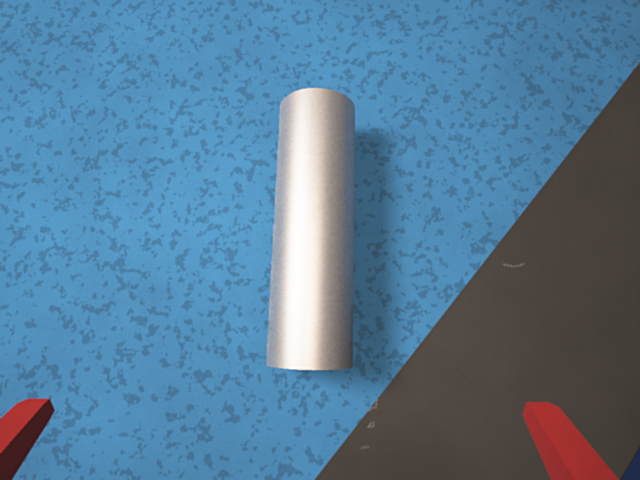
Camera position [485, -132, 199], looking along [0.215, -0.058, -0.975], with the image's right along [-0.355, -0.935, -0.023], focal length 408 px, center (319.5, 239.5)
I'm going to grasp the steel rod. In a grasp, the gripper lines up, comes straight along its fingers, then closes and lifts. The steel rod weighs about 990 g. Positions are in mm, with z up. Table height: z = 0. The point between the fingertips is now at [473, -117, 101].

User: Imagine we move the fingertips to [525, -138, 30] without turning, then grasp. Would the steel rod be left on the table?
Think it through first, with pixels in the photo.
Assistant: Open fingertips: [183, 236] and [433, 236]
Their height above the table: 30 mm
Way in: clear.
The fingers overlap it by 11 mm from their tips.
They meet a corner or a slope.
That's too steep for friction to hold.
Answer: Yes.

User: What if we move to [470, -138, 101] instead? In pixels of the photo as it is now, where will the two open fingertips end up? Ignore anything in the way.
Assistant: [144, 384] and [615, 387]

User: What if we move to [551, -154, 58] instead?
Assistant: [180, 143] and [465, 141]

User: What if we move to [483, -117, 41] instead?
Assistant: [152, 350] and [436, 351]

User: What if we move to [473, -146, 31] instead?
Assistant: [238, 347] and [508, 348]

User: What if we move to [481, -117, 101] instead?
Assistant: [44, 368] and [507, 371]
